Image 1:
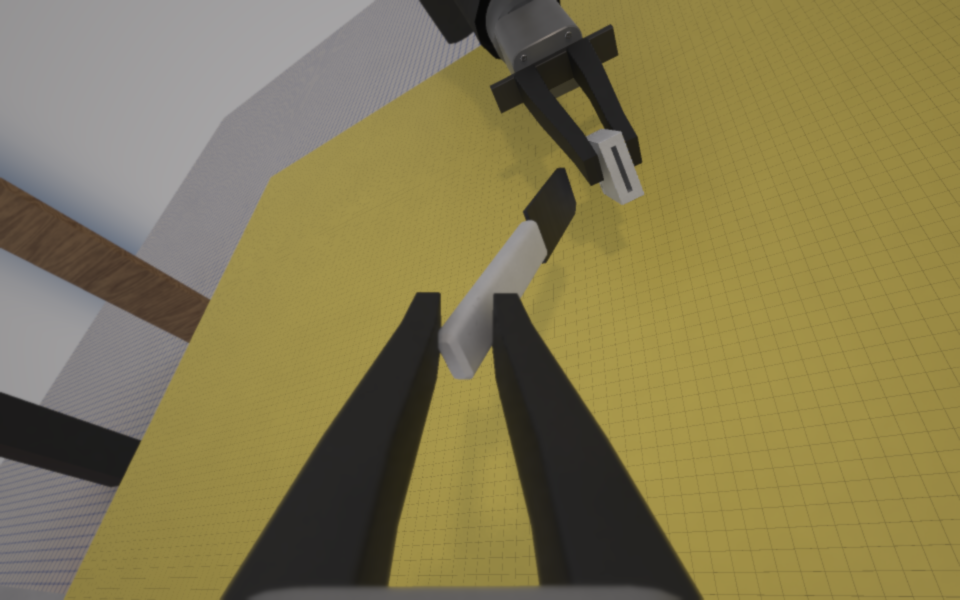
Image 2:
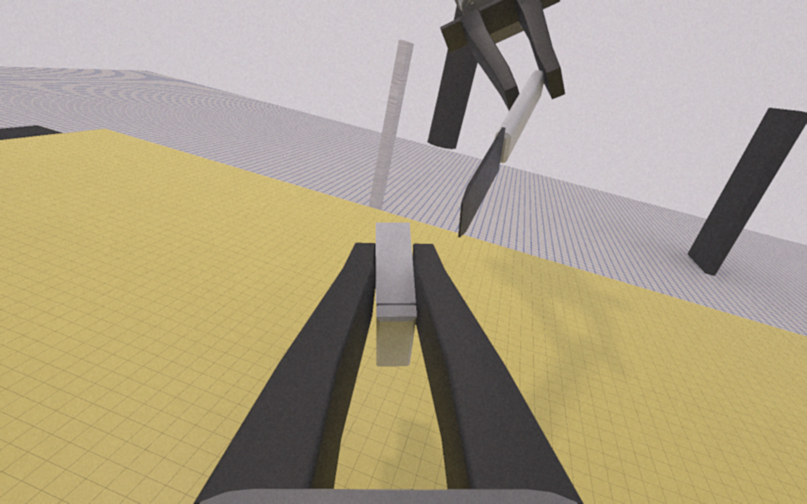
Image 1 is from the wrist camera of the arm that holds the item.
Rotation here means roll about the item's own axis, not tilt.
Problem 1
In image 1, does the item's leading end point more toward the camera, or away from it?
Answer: away
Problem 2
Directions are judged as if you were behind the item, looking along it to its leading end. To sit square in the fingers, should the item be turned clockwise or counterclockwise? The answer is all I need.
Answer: clockwise
